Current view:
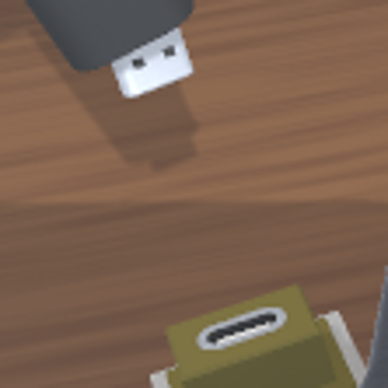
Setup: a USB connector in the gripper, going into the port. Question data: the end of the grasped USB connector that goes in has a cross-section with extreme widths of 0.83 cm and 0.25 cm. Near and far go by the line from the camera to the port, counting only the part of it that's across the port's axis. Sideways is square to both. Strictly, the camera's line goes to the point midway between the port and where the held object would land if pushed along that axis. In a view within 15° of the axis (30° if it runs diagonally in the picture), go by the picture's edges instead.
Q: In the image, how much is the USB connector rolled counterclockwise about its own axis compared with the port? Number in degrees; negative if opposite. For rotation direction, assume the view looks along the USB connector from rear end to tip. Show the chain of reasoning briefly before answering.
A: Across its tip, its midline runs from (125, 97) to (192, 71)
Matched to the port, that would run from (122, 94) to (196, 73)
So it's rolled about 19° counterclockwise
Answer: 19
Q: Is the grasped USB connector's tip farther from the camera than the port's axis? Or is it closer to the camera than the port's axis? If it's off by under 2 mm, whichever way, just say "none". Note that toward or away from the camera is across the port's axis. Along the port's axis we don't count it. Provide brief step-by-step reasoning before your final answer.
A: Tip at (159, 84), port at (242, 328)
Gap along the axis ≈ 28.8 mm
Pushed straight in, it lands at (230, 287)
Its miss has a component of 42.4 px farther from the camera
Scale that way ≈ 4.83 px/mm
Offset = 42.4 / 4.83 = 8.8 mm
Answer: Farther
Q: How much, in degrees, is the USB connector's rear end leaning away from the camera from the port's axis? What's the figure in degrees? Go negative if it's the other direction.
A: 10
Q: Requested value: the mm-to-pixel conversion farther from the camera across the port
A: 5.0
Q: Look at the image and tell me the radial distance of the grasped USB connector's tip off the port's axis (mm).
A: 8.8 mm
